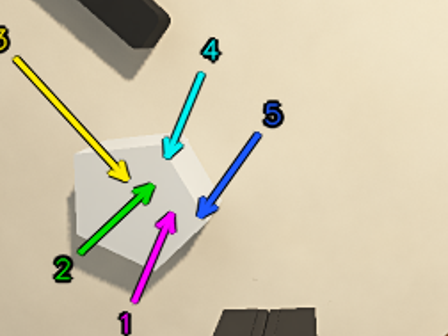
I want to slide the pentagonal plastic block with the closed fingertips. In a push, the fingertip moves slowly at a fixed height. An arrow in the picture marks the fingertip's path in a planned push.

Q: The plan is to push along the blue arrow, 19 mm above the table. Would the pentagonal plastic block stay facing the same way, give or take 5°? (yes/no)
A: no
